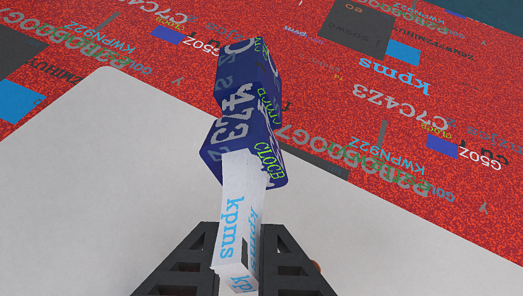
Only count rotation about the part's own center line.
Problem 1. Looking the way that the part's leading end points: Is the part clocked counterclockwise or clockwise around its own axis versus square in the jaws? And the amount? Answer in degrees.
22° counterclockwise

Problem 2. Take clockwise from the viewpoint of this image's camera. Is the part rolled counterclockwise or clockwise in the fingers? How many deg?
22° counterclockwise

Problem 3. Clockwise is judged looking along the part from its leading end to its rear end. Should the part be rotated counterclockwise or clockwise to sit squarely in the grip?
Counterclockwise

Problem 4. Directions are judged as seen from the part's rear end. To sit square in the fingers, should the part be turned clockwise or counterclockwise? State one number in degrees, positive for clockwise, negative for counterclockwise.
22
